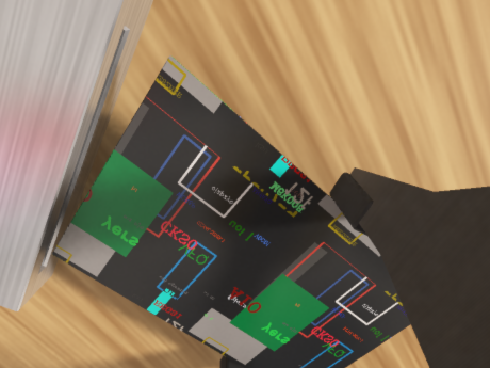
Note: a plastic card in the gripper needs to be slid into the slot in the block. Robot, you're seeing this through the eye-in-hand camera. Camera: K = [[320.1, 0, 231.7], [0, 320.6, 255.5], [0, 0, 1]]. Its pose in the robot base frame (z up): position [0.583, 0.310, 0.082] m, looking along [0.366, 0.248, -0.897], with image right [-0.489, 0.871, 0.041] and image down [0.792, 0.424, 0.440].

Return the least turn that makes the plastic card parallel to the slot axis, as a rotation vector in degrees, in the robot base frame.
[-1, 0, 10]

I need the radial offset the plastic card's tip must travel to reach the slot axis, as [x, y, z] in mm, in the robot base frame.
[1.9, 0.0, -0.2]

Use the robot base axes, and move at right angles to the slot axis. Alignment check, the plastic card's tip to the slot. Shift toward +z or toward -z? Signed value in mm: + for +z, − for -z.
0

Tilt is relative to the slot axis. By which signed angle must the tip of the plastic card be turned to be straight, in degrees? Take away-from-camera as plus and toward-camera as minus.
+3°

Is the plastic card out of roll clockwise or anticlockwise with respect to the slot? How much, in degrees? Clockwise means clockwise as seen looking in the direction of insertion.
6 deg anticlockwise

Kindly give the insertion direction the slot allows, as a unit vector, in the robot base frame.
[0.00, -1.00, 0.00]

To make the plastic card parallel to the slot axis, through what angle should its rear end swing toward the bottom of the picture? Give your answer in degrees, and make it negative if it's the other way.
-9
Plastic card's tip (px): (101, 170)
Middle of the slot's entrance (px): (78, 167)
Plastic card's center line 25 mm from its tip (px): (195, 236)
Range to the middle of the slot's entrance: 7.9 cm
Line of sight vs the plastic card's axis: 81 deg
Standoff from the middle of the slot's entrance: 5 mm
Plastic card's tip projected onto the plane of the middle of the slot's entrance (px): (80, 159)
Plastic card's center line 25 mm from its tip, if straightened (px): (205, 222)
